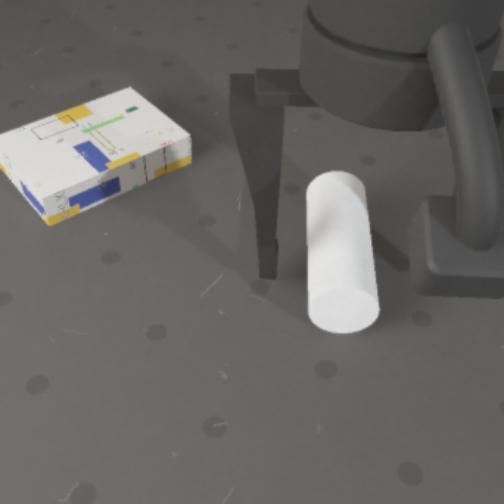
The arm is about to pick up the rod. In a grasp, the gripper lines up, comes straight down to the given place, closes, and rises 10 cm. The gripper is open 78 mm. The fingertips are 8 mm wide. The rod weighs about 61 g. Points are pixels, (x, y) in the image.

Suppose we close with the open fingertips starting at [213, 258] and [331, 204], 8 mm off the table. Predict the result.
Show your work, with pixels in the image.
Way in: a finger hits the rod at [338, 171].
Answer: A finger hits the rod on the way in.
